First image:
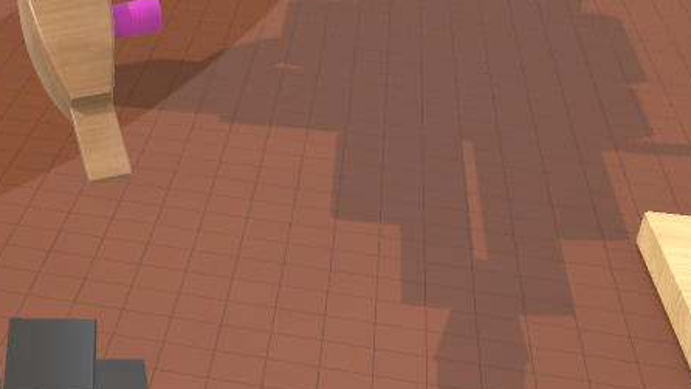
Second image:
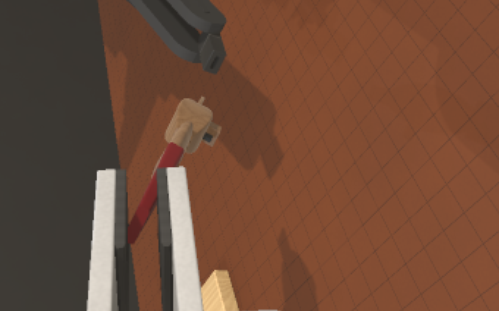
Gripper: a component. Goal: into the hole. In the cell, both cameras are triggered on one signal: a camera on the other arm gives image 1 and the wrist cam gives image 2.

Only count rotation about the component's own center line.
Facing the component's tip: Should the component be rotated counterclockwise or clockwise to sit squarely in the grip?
clockwise
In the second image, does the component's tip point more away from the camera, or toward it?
away
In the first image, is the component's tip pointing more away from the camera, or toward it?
toward
